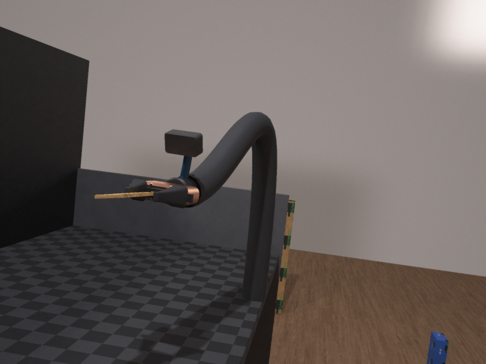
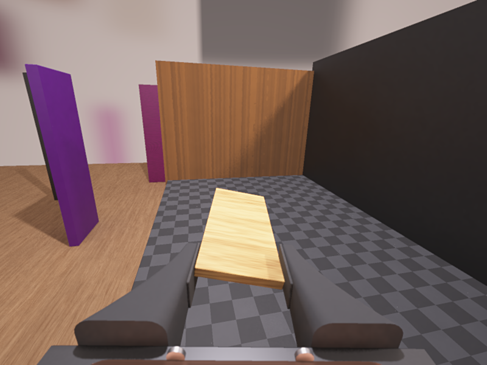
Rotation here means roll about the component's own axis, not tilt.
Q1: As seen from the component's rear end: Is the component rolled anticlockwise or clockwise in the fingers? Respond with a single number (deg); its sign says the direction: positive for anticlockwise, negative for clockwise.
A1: -10
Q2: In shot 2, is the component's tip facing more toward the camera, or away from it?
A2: Away
